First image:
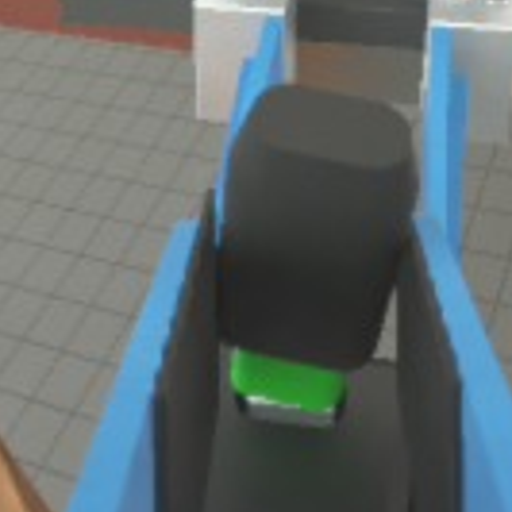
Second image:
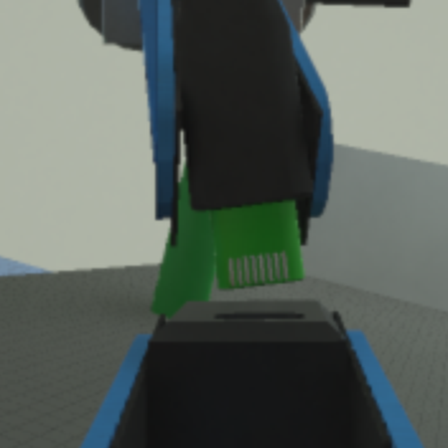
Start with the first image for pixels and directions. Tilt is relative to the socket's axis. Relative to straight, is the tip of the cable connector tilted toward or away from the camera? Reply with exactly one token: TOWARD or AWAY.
AWAY

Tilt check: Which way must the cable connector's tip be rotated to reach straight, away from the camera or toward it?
The tip must be rotated 2° toward the camera.

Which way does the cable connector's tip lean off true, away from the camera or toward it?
Away

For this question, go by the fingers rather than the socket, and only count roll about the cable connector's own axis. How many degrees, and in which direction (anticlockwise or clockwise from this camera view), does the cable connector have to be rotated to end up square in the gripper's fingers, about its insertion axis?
12°, anticlockwise

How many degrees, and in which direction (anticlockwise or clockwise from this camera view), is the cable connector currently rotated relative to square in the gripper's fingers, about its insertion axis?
12°, clockwise

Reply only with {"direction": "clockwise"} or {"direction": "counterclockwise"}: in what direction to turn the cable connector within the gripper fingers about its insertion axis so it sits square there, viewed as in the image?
{"direction": "counterclockwise"}

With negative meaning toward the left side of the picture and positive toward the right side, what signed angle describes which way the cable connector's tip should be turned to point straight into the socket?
+6°
